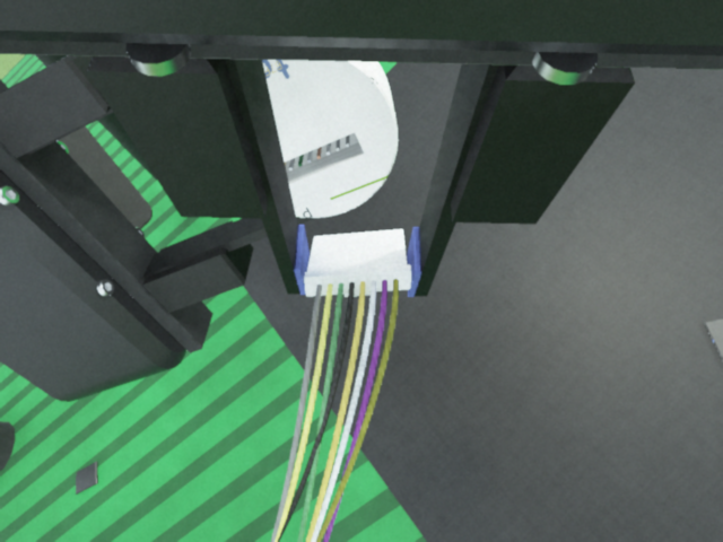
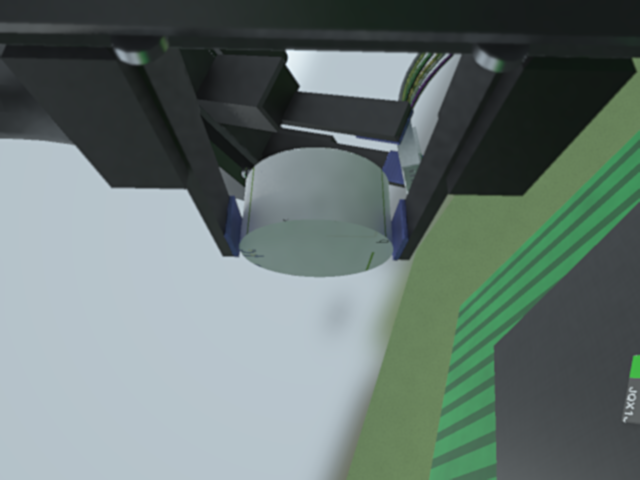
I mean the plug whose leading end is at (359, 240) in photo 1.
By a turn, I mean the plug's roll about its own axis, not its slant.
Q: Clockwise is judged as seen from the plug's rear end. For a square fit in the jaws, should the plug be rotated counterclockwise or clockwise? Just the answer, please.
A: clockwise

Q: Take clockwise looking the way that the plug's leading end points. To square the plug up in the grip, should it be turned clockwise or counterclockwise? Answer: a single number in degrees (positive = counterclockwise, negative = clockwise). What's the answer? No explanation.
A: -7.1

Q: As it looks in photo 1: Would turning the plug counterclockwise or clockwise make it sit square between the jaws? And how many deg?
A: clockwise, 7.1 degrees
